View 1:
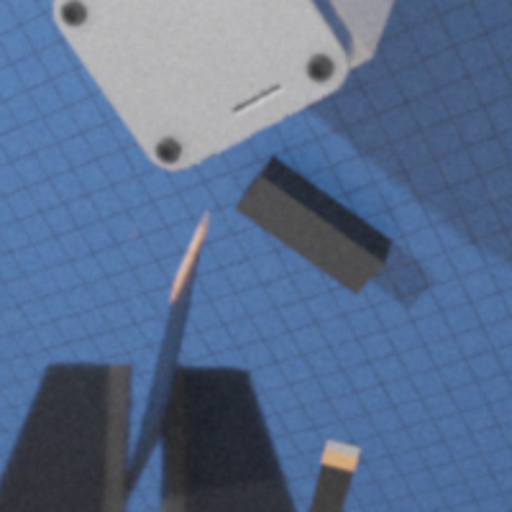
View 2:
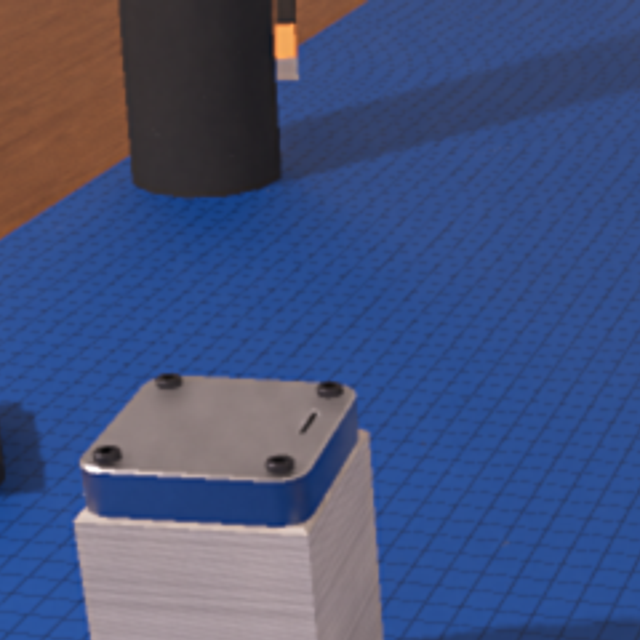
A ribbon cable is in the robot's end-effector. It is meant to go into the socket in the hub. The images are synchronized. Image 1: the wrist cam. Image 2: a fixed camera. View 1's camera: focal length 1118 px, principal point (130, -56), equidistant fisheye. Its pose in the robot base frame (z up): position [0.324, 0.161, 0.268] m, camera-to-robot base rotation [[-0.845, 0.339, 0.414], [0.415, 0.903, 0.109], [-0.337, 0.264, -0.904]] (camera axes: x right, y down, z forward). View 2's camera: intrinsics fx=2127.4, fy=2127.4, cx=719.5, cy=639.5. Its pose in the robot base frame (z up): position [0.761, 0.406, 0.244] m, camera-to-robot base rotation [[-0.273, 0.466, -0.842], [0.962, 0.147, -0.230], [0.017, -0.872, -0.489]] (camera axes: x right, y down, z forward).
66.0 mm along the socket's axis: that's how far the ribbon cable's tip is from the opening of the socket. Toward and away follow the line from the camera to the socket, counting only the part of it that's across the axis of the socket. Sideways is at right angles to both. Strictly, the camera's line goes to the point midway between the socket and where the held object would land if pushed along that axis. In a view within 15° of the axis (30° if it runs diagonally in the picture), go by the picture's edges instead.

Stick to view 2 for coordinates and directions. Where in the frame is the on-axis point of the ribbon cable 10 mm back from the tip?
(286, 25)
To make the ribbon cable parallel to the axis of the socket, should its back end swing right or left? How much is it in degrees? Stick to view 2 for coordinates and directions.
Left, 3 degrees
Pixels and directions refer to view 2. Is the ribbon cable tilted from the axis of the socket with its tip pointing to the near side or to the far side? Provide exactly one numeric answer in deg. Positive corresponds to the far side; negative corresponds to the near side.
-15
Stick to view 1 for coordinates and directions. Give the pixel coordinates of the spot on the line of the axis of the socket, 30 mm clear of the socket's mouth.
(214, 167)
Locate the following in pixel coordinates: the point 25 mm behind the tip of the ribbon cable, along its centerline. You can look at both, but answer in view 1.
(176, 320)
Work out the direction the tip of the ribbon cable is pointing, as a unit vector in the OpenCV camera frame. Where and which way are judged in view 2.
[-0.02, 0.97, 0.24]
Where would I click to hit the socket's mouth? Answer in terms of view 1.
(256, 99)
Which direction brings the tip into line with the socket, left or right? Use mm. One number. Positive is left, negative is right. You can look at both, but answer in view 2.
+1.5
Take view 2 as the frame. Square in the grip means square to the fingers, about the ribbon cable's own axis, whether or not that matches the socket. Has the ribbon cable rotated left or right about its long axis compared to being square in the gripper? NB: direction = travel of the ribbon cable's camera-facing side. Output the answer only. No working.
Left
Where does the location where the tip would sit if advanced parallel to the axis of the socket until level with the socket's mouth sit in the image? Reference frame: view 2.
(314, 402)
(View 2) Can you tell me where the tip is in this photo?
(287, 79)
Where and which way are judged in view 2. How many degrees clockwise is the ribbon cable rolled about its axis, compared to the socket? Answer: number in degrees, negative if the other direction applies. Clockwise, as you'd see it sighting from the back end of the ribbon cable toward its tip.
-35
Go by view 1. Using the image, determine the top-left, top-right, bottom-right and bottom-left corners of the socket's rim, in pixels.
(231, 109), (277, 83), (281, 89), (235, 114)
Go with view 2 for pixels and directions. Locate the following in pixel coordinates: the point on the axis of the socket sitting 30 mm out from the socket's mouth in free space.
(296, 278)
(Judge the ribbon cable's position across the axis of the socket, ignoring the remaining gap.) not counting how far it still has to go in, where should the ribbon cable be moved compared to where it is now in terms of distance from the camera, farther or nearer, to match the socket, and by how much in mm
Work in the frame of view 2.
nearer, 9.6 mm
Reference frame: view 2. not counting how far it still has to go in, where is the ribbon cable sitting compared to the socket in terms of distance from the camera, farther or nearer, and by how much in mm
farther, 9.6 mm
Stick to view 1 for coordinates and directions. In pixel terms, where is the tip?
(193, 244)
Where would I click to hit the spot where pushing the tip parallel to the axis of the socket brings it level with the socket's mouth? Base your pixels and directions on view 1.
(292, 71)
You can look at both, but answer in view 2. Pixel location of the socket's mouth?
(308, 421)
